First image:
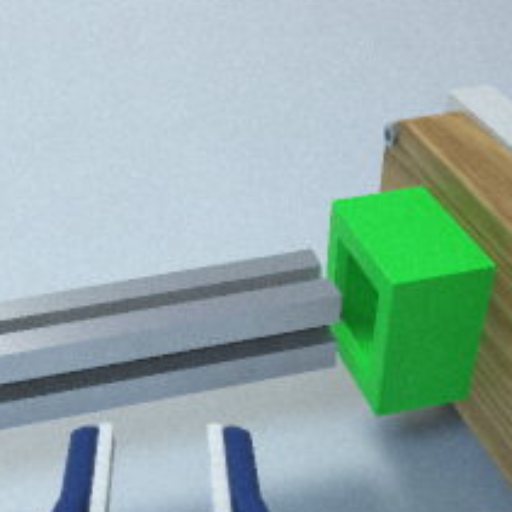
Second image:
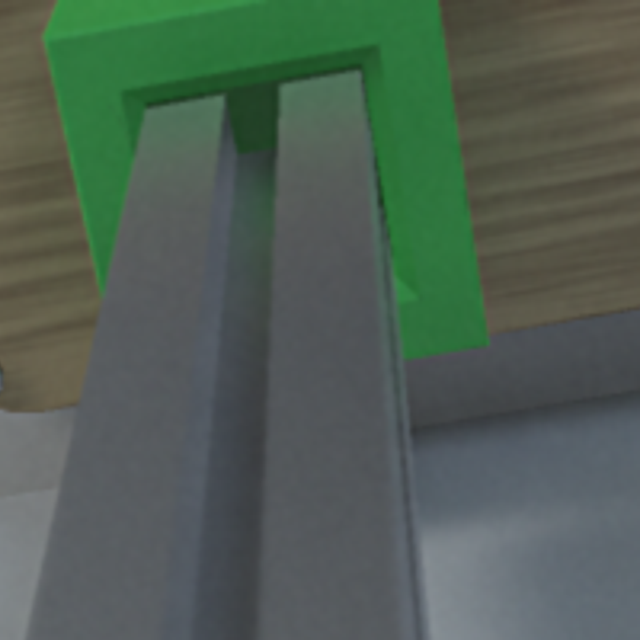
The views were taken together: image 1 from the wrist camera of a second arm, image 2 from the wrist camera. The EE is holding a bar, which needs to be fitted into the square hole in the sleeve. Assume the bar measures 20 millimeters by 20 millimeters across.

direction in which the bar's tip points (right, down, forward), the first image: [0.97, -0.19, 0.13]
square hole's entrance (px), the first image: [353, 308]
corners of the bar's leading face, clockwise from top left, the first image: [311, 248], [341, 295], [335, 366], [306, 318]
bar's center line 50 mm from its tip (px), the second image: [264, 373]
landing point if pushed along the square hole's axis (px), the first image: [354, 302]
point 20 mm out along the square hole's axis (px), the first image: [272, 322]
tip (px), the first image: [323, 307]
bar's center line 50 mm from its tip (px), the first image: [113, 345]
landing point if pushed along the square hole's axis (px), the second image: [273, 174]
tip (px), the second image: [272, 196]

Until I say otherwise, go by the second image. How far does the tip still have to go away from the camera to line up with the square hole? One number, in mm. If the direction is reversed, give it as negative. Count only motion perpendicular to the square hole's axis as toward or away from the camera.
2.1

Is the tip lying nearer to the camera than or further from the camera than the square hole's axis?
nearer

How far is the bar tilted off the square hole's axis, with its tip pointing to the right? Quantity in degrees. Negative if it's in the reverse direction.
0
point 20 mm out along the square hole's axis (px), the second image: [270, 257]
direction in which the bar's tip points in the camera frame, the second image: [0.00, -0.50, 0.87]
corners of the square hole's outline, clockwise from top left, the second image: [144, 108], [361, 68], [397, 283], [188, 319]
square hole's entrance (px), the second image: [273, 197]

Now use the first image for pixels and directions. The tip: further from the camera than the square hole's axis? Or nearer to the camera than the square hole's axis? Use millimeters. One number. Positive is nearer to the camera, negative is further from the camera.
1.6

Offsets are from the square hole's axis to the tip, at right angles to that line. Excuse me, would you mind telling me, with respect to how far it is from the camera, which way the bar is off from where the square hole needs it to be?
Too near the camera
